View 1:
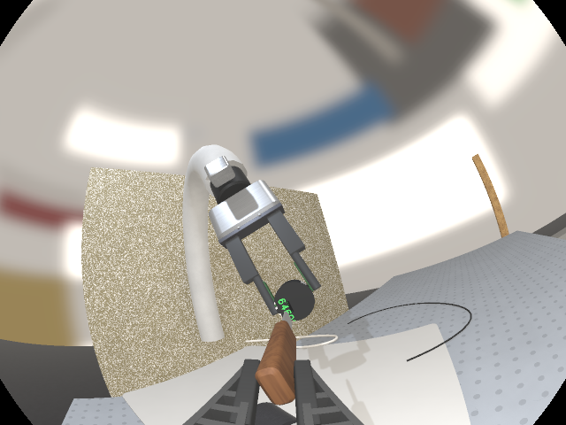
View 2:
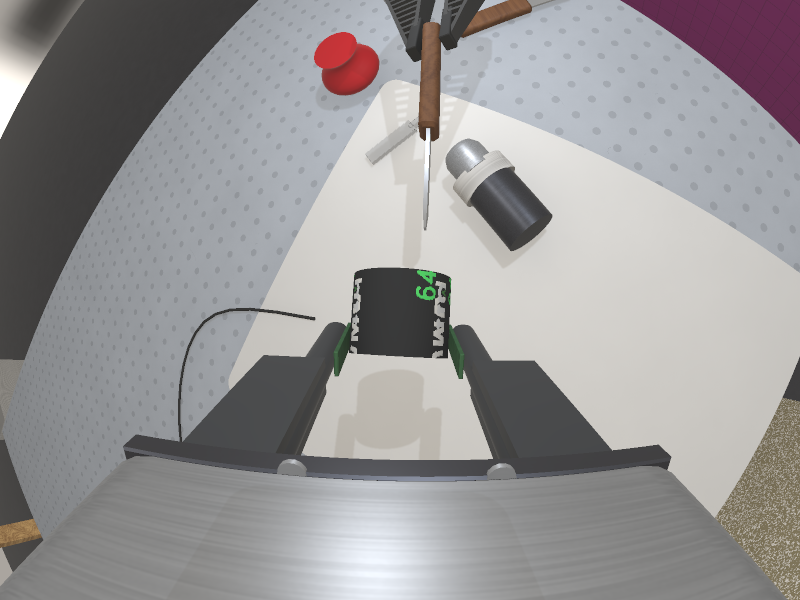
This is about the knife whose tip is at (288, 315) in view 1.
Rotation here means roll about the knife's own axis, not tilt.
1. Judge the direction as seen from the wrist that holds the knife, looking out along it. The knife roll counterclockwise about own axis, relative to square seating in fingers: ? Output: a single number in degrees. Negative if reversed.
26

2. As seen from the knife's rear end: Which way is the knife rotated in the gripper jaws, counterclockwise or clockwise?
Counterclockwise
